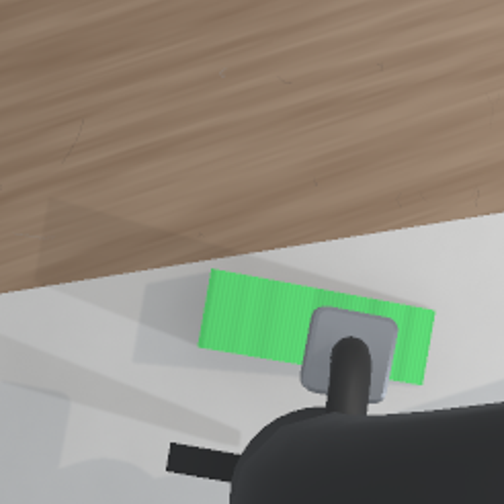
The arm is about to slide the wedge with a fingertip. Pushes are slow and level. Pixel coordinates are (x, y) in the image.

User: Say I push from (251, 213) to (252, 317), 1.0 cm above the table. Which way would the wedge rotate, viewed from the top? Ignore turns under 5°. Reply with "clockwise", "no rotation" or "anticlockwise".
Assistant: anticlockwise

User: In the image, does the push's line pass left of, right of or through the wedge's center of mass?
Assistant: Left of it

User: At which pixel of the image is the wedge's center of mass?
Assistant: (286, 322)

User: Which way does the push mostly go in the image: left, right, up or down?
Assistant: down
